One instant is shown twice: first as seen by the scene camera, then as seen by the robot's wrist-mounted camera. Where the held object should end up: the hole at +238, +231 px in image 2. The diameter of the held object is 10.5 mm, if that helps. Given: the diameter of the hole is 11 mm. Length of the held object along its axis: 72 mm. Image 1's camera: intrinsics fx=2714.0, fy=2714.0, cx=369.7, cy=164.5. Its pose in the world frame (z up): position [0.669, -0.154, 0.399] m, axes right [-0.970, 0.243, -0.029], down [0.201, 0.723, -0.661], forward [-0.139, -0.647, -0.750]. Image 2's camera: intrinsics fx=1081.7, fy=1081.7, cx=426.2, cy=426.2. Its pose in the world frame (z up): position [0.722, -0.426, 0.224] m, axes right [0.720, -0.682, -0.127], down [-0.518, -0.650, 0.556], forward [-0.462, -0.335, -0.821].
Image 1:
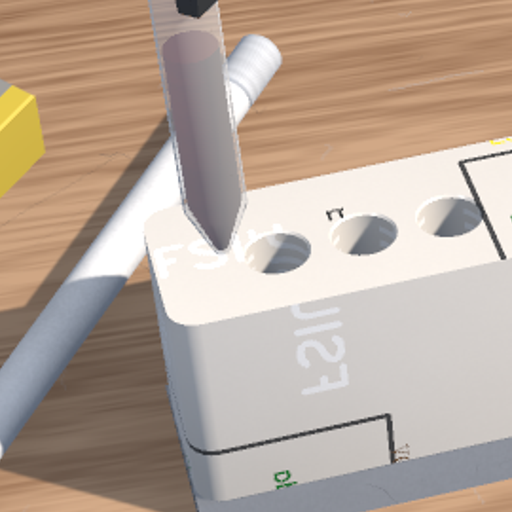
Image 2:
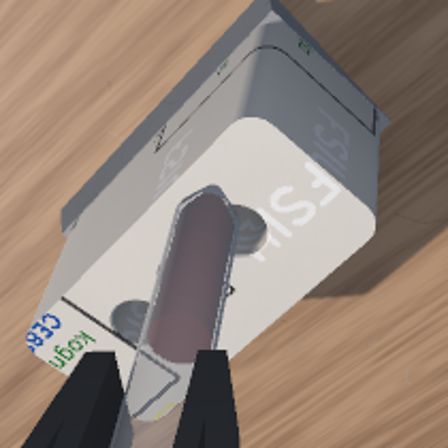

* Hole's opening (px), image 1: (276, 251)
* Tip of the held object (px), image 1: (222, 249)
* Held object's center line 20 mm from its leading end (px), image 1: (206, 152)
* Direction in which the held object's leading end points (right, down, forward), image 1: [0.09, 0.80, 0.60]
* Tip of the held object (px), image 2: (213, 191)
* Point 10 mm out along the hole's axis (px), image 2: (231, 262)
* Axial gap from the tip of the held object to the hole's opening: 12.4 mm
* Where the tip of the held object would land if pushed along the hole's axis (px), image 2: (223, 154)
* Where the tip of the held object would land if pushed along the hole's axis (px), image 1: (230, 307)
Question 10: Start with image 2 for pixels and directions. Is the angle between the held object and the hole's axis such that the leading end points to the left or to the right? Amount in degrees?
Left, 1°
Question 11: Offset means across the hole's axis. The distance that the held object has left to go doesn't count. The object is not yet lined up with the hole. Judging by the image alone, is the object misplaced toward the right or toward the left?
Toward the left
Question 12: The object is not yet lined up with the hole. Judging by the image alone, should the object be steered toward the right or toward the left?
Toward the right
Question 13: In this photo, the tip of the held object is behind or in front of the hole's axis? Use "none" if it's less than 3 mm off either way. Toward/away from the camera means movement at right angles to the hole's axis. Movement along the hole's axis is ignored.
In front
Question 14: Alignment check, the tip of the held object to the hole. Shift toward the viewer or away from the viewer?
Away
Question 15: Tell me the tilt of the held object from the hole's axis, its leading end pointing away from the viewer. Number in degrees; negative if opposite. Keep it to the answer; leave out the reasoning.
0
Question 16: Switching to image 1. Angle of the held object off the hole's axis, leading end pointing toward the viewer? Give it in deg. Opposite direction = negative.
0
